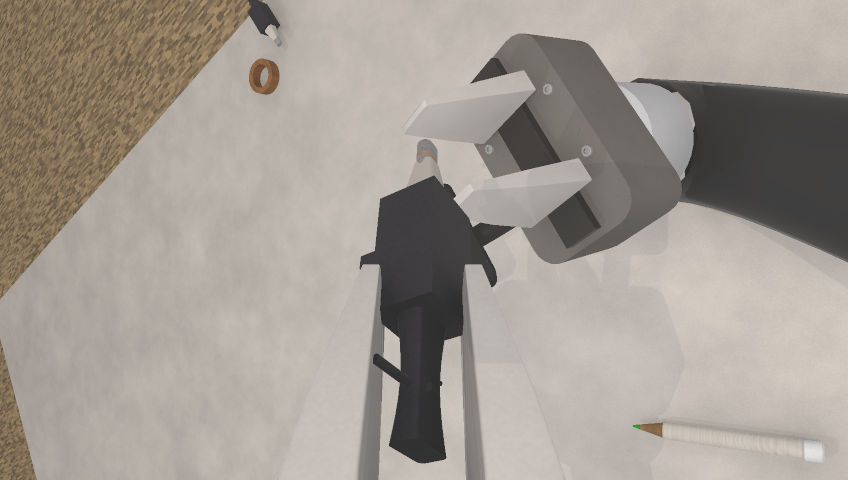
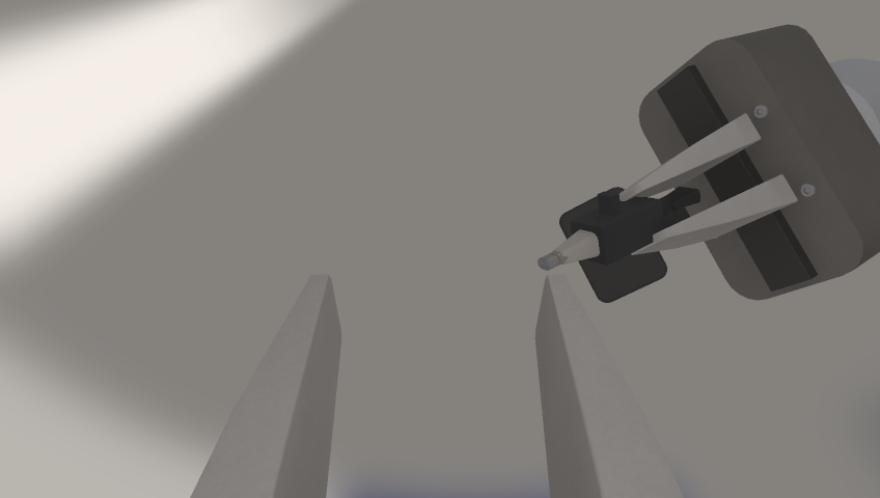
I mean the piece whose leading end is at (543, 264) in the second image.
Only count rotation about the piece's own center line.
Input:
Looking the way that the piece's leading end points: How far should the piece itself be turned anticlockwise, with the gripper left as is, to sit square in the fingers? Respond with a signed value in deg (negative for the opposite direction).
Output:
-31.8
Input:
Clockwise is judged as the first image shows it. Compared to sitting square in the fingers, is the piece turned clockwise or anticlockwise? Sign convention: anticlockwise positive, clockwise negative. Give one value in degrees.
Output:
31.8
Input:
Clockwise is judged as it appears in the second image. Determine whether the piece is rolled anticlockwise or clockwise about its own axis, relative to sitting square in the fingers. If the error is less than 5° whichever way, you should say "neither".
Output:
clockwise
